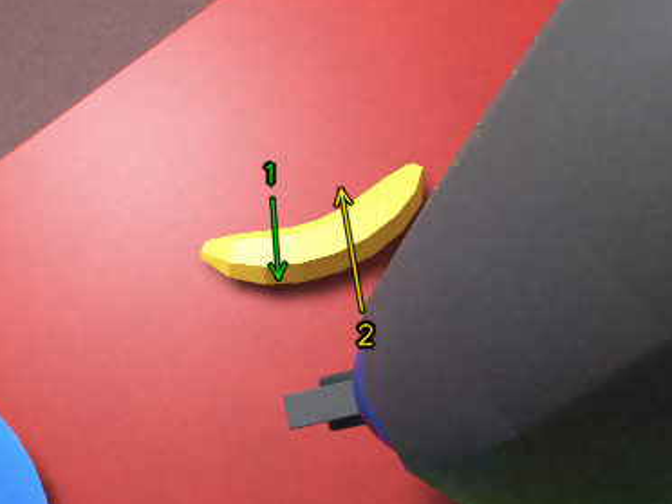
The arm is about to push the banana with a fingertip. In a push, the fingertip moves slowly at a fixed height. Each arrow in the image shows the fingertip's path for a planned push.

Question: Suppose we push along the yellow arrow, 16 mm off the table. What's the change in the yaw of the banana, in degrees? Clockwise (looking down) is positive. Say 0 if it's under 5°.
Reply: -40
